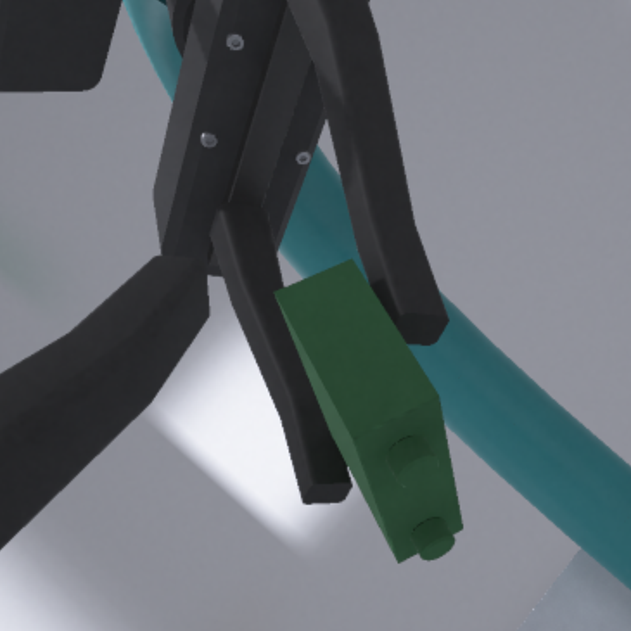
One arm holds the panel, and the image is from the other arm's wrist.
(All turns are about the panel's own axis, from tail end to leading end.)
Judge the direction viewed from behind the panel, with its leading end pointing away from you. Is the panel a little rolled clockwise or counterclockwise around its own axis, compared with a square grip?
Clockwise
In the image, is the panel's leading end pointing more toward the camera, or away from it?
Toward
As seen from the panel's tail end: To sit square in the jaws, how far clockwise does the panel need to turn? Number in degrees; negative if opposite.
-30
